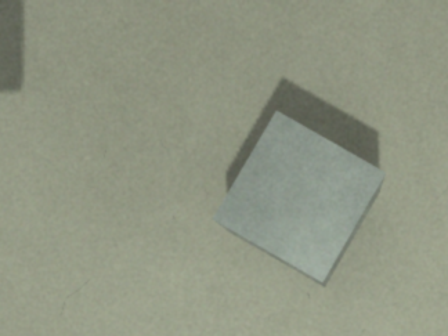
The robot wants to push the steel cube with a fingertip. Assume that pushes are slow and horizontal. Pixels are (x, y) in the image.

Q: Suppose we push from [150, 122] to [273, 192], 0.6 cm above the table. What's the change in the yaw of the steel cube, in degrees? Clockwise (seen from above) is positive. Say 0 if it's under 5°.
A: 0
